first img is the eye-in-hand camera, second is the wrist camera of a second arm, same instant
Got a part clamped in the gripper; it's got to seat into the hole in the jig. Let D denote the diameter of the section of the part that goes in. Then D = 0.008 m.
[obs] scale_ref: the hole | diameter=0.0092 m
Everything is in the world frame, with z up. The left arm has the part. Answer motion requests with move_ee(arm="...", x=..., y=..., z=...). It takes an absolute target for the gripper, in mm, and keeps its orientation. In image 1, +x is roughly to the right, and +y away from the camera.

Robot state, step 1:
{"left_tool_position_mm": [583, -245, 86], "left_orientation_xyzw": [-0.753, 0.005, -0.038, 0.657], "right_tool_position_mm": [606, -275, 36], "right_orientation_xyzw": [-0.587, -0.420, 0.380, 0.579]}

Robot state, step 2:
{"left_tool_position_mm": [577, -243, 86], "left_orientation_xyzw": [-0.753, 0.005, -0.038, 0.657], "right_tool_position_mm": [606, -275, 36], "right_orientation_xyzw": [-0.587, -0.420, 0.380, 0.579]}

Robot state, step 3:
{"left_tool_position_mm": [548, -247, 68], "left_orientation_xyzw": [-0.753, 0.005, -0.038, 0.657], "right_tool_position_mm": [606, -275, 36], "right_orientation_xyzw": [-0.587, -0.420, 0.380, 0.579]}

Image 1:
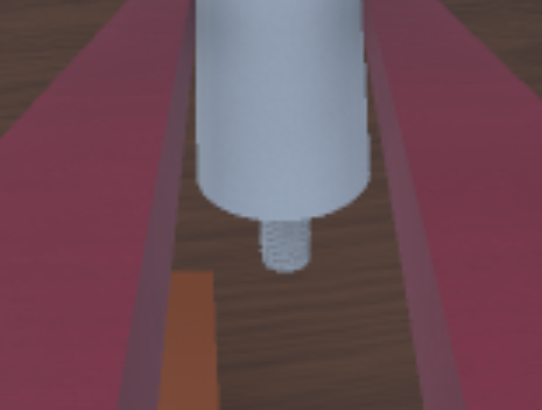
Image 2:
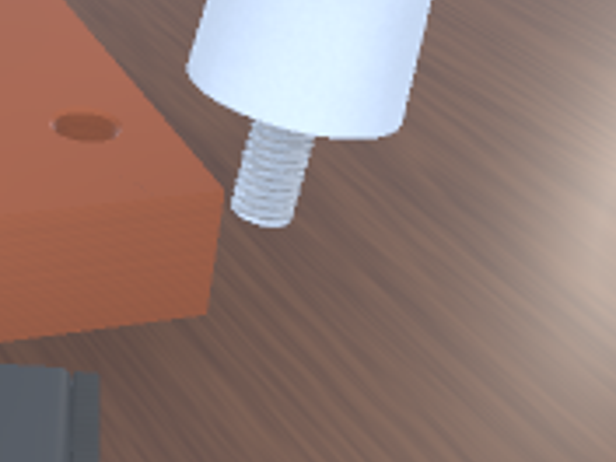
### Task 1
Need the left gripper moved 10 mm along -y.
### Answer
move_ee(arm="left", x=548, y=-257, z=68)
